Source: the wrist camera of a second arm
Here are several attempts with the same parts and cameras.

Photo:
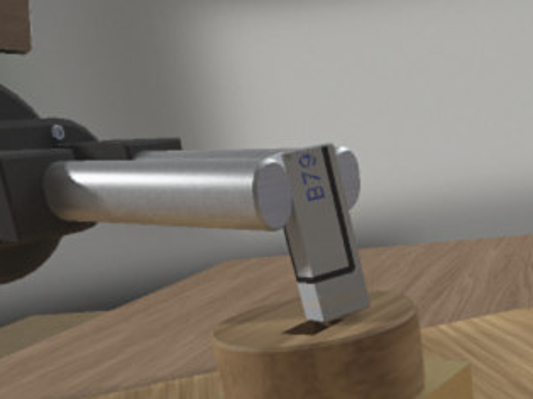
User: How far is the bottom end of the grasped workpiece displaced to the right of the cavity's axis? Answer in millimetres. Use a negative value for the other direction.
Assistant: +7.1

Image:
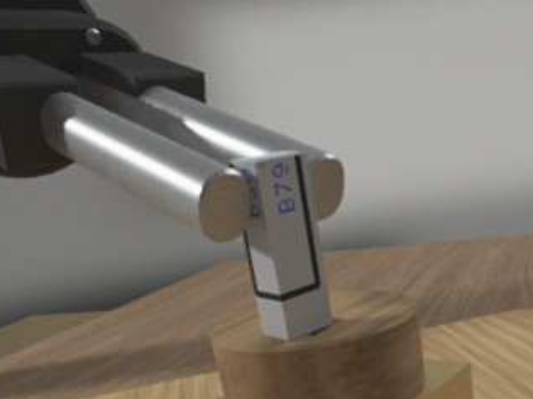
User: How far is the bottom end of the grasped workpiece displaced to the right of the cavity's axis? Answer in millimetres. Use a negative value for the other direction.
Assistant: -4.1

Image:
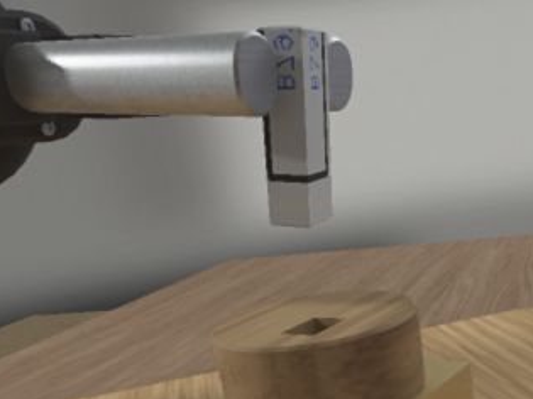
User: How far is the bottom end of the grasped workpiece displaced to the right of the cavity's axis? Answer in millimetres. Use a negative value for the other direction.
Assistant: +1.6
